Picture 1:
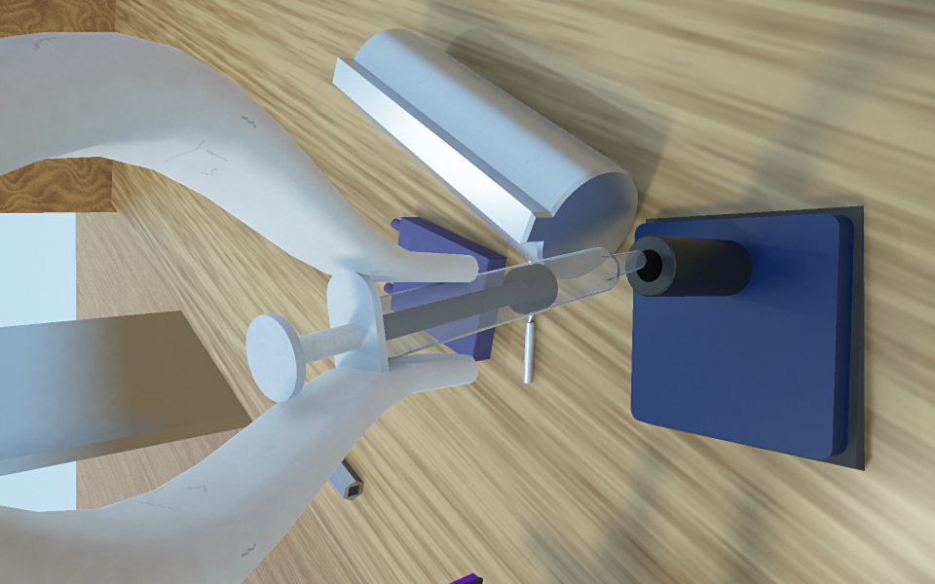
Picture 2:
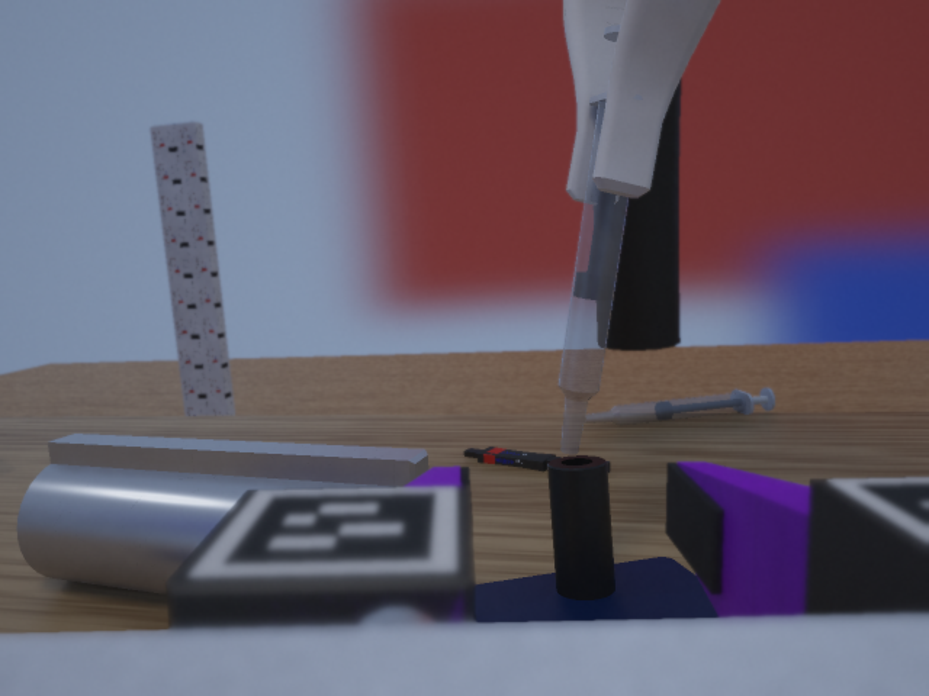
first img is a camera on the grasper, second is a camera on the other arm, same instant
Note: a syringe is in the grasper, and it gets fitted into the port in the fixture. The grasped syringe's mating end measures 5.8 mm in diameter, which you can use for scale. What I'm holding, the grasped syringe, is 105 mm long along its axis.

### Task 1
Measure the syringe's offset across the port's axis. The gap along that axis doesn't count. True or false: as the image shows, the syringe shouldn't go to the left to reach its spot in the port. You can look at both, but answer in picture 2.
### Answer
True
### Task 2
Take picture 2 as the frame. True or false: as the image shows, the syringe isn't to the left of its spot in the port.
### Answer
False
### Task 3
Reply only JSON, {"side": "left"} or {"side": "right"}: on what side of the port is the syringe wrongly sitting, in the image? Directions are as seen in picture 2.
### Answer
{"side": "left"}
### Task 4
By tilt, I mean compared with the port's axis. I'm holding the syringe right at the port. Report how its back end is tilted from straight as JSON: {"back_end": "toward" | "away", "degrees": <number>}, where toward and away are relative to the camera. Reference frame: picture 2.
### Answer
{"back_end": "toward", "degrees": 5.9}
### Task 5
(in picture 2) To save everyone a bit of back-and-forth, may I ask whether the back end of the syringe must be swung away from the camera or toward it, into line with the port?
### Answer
Away
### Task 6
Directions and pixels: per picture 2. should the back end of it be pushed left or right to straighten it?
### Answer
left
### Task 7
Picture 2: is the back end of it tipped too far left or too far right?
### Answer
right
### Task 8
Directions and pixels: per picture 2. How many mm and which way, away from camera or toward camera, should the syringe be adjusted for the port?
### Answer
0.9 mm toward the camera.
